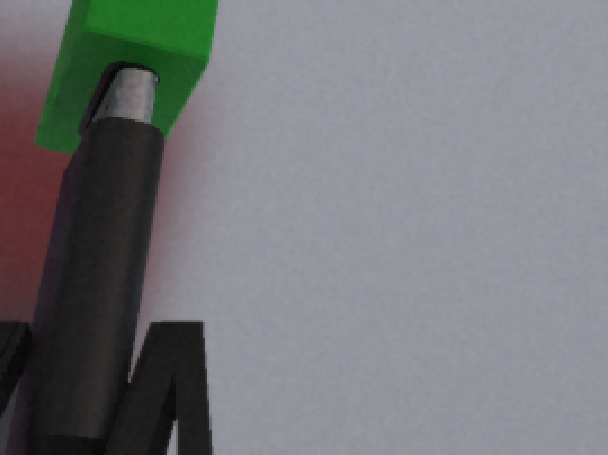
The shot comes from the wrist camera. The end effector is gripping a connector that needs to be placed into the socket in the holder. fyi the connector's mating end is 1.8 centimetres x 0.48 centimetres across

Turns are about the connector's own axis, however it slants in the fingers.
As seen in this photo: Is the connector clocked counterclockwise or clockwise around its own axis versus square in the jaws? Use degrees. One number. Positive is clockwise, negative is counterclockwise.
+26
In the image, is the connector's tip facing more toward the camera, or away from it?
away
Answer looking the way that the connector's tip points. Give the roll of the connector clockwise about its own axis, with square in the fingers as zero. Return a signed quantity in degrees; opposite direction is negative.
+26
